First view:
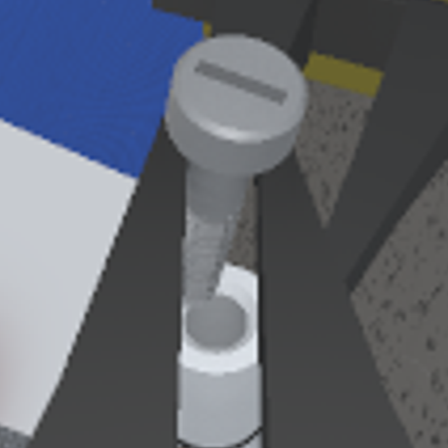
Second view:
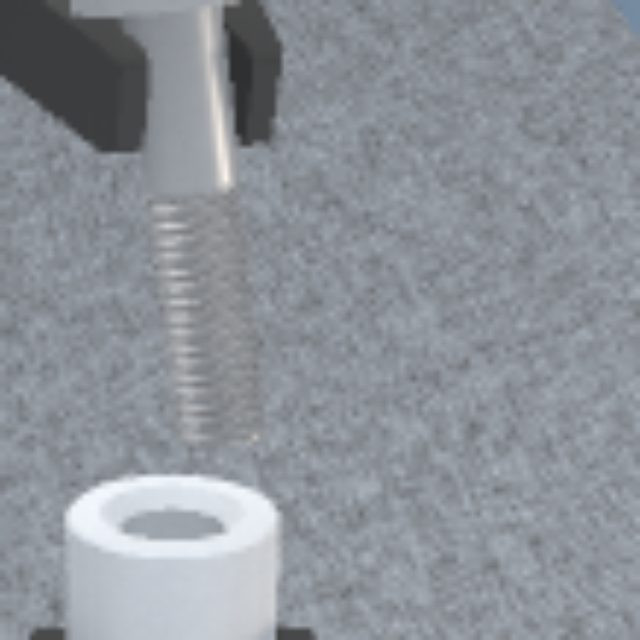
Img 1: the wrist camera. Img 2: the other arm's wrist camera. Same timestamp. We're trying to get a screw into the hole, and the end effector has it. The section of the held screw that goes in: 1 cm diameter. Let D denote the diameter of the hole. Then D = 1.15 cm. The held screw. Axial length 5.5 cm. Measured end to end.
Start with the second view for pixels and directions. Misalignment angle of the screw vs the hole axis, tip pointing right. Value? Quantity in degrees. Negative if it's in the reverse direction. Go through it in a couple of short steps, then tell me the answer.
Tip at x=221, y=434
30 mm back along its center line: x=188, y=154
If it were straight, that would be at x=226, y=150
The difference has a component of 37.3 px left
At about 10.18 px/mm, that's 37.3 / 10.18 = 3.7 mm
Its tail end leans asin(3.7 / 30) = 7° that way, so its tip points right
So: 7
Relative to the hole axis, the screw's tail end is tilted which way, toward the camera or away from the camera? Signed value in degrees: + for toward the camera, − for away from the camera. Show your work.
If it were straight, the screw would be seen about 70° from end-on
It's seen about 68° from end-on
Its tail end leans 70 - 68 = 2° toward the camera, so its tip points away from the camera
So: 2
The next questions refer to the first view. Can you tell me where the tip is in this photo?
x=189, y=283
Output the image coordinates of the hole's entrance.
x=216, y=315
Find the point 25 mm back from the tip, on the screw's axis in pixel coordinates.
x=210, y=202
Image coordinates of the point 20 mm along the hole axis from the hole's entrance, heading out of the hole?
x=219, y=255
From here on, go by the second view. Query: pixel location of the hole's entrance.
x=172, y=512
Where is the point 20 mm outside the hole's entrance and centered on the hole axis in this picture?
x=173, y=331
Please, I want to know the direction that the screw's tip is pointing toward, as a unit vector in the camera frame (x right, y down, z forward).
[0.12, 0.85, 0.51]
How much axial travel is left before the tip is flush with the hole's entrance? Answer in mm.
8.7 mm
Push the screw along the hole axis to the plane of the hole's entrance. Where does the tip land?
x=220, y=511
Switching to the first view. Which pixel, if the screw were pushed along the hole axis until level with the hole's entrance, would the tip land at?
x=189, y=308
